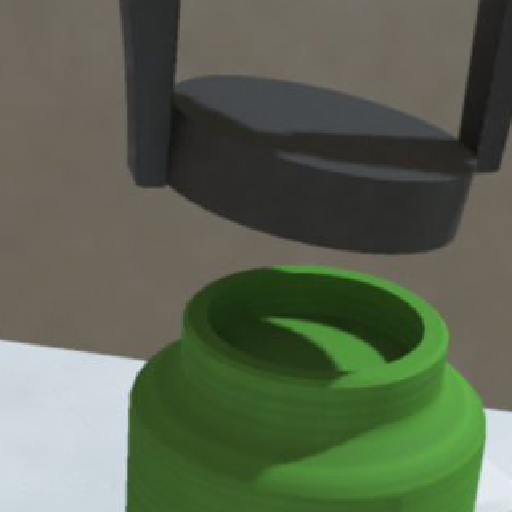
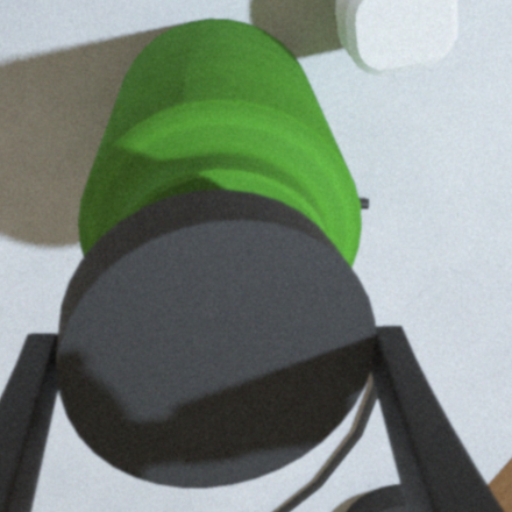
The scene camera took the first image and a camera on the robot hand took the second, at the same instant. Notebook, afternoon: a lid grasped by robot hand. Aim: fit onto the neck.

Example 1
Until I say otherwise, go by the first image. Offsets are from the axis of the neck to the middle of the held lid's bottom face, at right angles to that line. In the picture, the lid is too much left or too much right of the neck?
Too much left

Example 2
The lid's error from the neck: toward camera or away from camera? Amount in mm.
Away from camera, 2.3 mm.

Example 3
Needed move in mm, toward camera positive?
2.3 mm

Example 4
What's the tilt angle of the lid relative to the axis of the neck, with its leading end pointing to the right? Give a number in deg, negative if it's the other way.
-8

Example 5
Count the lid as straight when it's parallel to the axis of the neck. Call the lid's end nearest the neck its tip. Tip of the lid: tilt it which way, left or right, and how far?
8° to the right

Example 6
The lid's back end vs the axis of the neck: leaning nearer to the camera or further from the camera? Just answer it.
further

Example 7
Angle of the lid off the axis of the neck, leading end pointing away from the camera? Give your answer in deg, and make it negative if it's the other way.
-5

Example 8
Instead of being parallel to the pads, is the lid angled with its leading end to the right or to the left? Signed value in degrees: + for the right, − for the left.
-10
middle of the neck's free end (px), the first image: [315, 319]
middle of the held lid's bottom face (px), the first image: [306, 195]
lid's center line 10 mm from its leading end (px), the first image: [319, 144]
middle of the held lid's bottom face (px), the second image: [209, 326]
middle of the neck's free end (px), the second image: [222, 275]
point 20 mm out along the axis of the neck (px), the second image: [224, 327]
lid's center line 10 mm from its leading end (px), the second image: [219, 355]
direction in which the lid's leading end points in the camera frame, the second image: [-0.19, -0.45, 0.87]
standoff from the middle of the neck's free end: 24.5 mm
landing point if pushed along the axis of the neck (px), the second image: [209, 263]
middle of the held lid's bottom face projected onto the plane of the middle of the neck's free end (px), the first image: [296, 312]

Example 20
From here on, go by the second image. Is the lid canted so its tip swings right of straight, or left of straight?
Left
